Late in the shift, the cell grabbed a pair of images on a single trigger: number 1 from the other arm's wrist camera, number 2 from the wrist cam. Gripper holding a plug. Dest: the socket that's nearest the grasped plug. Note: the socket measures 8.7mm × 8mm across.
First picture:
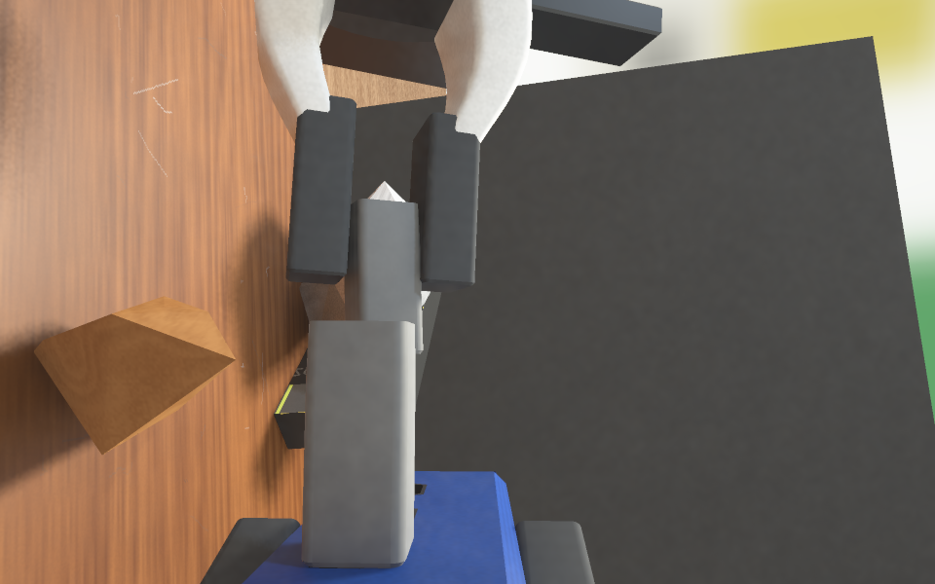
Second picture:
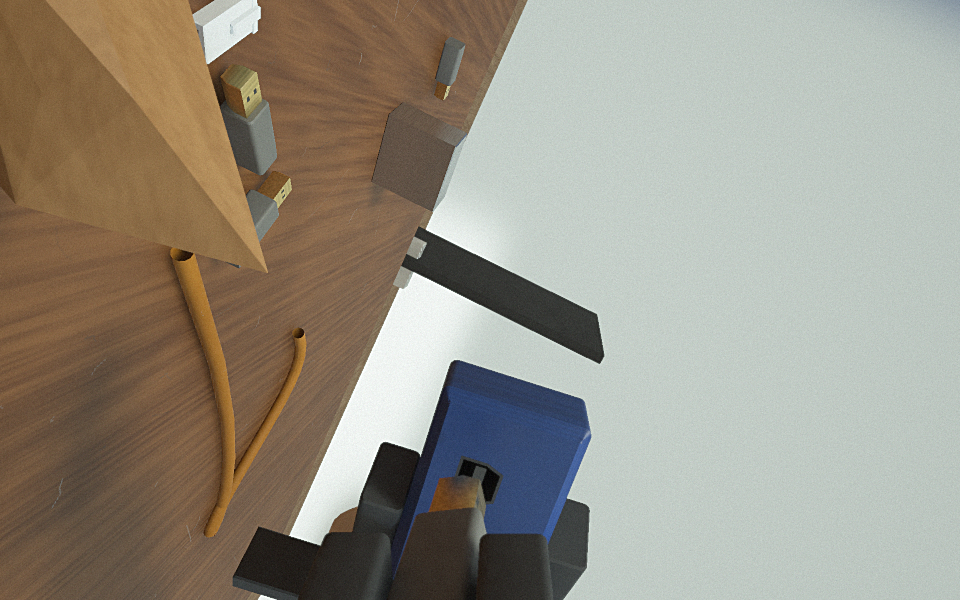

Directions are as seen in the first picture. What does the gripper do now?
Swing the plug's back end 2° right, pivoting on its tip. Turn it 29° clockwise, as seen from its back end. Shift the plug 2 mm right and 4 mm towards the camera. Then guide it straight in.
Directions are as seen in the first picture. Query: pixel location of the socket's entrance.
[397, 489]
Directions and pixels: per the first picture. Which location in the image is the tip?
[385, 425]
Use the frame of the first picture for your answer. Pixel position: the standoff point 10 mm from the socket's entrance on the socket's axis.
[398, 427]
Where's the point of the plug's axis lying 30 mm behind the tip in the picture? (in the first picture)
[381, 252]
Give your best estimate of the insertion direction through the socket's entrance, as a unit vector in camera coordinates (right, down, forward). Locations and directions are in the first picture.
[0.00, 1.00, -0.09]
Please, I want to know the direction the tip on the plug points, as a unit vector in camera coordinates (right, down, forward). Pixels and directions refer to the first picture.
[0.04, 1.00, -0.09]
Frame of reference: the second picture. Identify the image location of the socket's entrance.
[476, 483]
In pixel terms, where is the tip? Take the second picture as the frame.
[463, 494]
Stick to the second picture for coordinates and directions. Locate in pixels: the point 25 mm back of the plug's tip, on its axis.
[439, 592]
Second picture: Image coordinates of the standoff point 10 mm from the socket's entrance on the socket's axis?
[472, 513]
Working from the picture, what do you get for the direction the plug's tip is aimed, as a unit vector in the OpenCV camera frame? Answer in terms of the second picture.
[0.11, -0.27, 0.95]
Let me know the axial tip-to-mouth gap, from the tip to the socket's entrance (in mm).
10 mm
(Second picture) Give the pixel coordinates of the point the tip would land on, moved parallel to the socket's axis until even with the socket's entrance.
[468, 465]
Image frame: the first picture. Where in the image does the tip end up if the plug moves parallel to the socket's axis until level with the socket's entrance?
[384, 484]
